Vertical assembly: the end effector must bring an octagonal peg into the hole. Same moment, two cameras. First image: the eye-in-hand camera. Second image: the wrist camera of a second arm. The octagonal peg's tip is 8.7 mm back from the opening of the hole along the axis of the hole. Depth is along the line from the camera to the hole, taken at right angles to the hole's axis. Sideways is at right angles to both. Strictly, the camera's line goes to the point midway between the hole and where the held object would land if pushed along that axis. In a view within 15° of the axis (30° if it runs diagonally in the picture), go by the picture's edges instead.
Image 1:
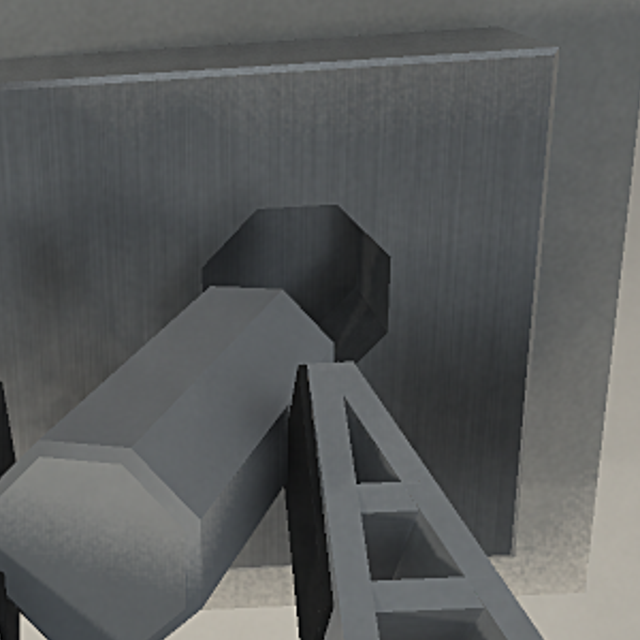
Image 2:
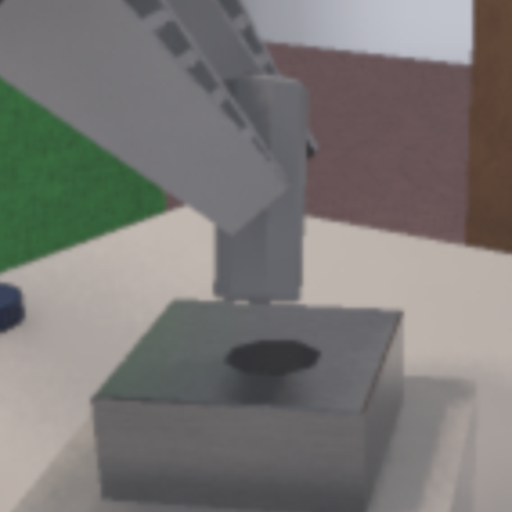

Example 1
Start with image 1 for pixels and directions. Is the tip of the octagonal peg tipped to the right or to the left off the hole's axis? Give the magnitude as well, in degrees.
20 deg right
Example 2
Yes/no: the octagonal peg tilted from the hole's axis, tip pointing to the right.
yes
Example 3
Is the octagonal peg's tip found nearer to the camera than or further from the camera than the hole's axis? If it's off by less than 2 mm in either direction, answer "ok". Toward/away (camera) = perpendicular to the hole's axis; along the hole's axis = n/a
ok
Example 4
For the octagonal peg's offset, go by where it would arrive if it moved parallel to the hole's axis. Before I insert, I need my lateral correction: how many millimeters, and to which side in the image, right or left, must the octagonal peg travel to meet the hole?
6 mm, right
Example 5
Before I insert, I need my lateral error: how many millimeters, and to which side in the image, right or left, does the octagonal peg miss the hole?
6 mm, left
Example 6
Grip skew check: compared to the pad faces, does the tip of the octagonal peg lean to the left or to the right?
right
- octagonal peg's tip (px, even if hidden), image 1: (249, 370)
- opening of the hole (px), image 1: (295, 300)
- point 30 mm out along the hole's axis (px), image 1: (350, 408)
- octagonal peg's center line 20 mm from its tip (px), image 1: (176, 453)
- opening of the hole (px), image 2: (272, 356)
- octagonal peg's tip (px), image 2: (257, 301)
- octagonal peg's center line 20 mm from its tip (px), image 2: (261, 189)
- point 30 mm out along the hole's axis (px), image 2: (265, 194)
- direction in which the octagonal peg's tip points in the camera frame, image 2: [-0.04, 0.99, 0.15]
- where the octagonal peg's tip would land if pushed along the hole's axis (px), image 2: (259, 345)
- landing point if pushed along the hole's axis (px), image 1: (239, 342)
